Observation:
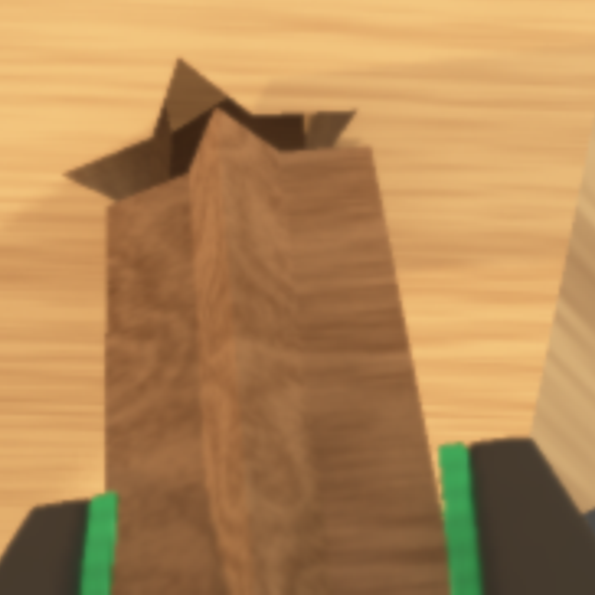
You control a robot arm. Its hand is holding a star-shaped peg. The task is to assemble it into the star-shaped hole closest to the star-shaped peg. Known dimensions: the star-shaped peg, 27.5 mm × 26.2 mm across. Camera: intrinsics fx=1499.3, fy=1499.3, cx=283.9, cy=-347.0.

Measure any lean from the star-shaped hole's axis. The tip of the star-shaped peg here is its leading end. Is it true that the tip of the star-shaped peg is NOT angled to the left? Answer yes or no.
no
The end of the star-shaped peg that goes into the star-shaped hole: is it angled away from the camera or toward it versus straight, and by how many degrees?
Toward the camera, 5°
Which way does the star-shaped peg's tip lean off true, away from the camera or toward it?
Toward
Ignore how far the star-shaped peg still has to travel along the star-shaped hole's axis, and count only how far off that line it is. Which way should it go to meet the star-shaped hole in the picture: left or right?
Left
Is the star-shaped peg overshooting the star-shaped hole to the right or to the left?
right
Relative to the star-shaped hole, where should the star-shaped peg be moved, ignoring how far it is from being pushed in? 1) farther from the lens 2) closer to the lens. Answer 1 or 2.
2
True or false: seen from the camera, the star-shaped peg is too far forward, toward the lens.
False
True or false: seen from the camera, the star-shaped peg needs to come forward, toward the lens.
True
